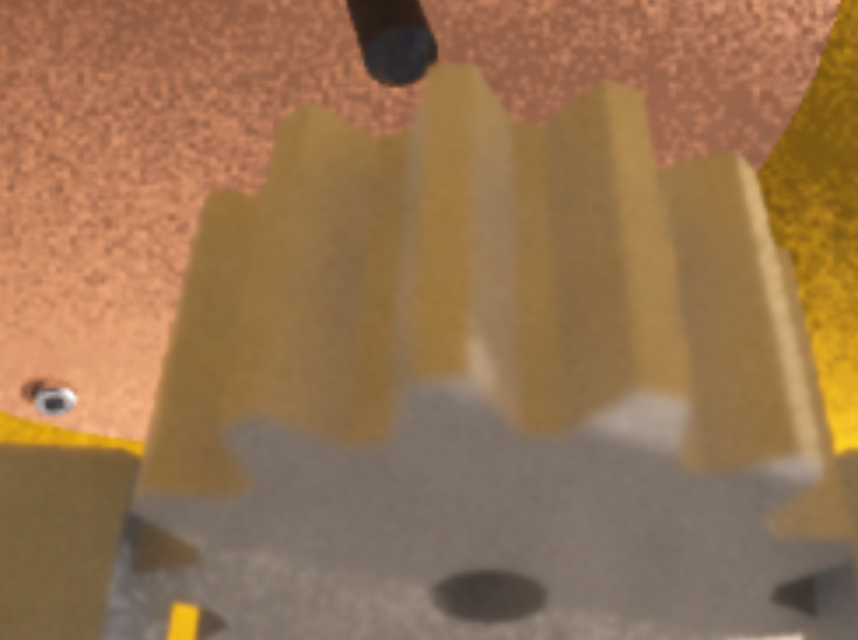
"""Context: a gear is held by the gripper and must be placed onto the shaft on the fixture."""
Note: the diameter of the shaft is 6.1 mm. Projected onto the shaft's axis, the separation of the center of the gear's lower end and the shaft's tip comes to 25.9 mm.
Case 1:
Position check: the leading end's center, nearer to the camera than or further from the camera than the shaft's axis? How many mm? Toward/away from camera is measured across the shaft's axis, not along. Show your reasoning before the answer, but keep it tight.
Leading end at (488, 306), shaft at (404, 65)
Gap along the axis ≈ 25.9 mm
Pushed straight on, it lands at (405, 74)
Its miss has a component of 8.0 px further from the camera
Scale that way ≈ 9.88 px/mm
Offset = 8.0 / 9.88 = 0.8 mm
Final answer: further, 0.8 mm
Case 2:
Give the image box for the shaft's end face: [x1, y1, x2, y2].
[383, 47, 426, 83]
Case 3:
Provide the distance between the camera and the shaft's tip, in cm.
9.2 cm
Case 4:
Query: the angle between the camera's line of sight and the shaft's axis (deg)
37 degrees
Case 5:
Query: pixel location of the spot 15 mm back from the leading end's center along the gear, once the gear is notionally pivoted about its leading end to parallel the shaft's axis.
(557, 498)
